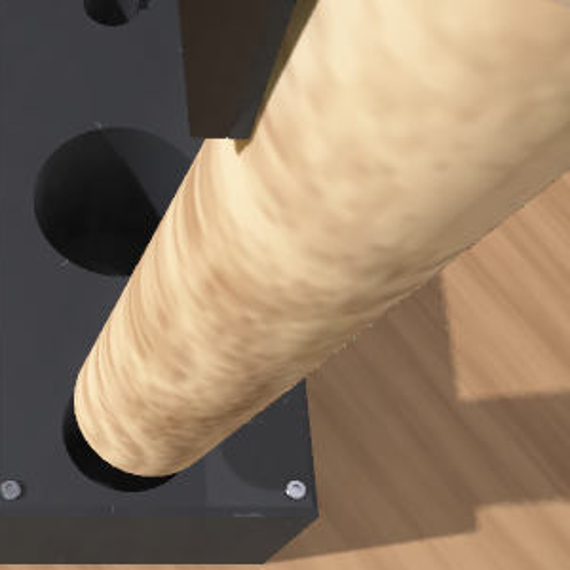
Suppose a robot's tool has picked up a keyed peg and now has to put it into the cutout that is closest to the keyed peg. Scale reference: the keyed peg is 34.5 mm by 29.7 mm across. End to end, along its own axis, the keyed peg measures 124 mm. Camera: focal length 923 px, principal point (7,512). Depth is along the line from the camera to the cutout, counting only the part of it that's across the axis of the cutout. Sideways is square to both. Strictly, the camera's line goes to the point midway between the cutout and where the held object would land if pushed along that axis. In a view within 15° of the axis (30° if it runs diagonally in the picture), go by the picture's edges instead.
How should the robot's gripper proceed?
Tilt the keyed peg's back end 7.6° left and 3.1° away from the camera, pivoting on its leading end. Move the keyed peg 2 mm left and 4 mm away from the camera. Then push it straight in.
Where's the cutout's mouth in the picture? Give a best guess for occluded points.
(128,428)
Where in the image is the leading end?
(148,403)
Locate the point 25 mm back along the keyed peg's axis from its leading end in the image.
(185,358)
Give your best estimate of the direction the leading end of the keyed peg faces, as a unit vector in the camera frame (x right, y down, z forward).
[-0.10, 0.18, 0.98]
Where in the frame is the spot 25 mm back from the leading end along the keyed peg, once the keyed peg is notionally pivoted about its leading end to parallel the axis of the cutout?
(169,345)
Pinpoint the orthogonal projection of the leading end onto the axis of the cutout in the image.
(145,380)
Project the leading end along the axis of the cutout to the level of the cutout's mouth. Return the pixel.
(131,448)
